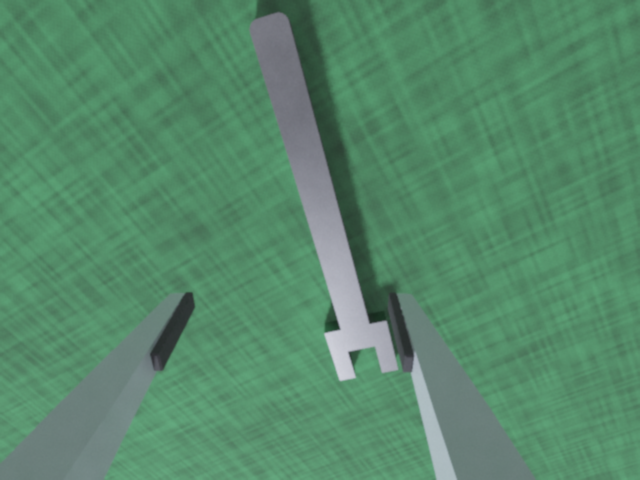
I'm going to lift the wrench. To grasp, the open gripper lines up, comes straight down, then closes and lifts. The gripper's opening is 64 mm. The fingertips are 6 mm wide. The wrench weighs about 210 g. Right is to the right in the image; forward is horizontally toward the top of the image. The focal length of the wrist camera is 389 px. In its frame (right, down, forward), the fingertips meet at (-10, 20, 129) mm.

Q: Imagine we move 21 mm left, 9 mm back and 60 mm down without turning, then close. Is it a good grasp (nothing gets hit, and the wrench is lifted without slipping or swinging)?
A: No.

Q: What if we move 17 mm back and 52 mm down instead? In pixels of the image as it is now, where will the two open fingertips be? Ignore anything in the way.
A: (233, 267) and (369, 267)

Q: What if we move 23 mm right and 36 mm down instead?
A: (276, 250) and (431, 250)

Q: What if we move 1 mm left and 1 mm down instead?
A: (193, 297) and (386, 298)
